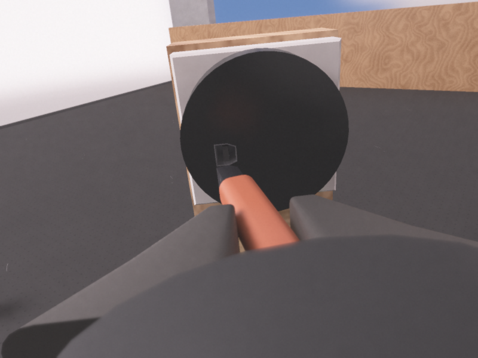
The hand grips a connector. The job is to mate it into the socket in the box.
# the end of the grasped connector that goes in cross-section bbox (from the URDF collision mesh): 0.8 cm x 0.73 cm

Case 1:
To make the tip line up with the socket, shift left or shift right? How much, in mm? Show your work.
Tip at (228, 175), socket at (225, 154)
Gap along the axis ≈ 18.8 mm
Pushed straight in, it lands at (226, 155)
Its miss has a component of 0.7 px right
Scale that way ≈ 2.55 px/mm
Offset = 0.7 / 2.55 = 0.3 mm
Answer: left, 0.3 mm
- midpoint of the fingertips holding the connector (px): (263, 225)
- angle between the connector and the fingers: 12°
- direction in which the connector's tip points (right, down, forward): [-0.26, -0.39, 0.88]
